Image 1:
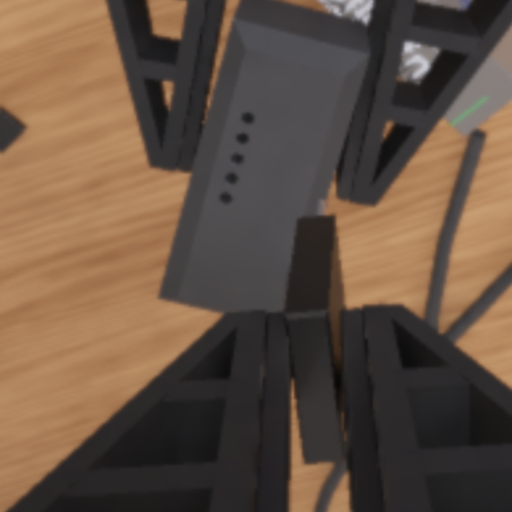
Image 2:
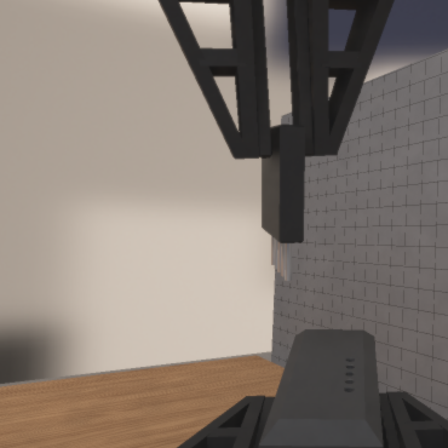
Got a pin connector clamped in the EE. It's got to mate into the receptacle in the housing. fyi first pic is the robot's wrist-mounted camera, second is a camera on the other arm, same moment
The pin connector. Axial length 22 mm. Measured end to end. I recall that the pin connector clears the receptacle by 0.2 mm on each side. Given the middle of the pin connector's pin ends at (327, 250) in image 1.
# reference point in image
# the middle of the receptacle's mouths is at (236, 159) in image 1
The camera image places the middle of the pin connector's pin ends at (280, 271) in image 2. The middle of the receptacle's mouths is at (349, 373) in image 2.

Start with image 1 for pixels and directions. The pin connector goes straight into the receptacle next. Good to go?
Not yet. Turn the pin connector 22 degrees clockwise, as seen from its rear end. Shift the pin connector 11 mm left and 1 mm closer to the camera. Then slide it straight in.
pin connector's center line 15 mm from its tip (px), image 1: (319, 338)
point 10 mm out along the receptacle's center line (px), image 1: (228, 196)
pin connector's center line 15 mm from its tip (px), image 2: (281, 175)
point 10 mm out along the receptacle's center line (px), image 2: (349, 315)
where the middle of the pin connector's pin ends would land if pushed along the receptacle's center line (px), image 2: (283, 374)
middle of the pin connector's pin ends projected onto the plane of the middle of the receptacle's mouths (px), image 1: (327, 178)
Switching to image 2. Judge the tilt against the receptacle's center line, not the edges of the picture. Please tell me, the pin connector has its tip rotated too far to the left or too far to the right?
Too far to the left.
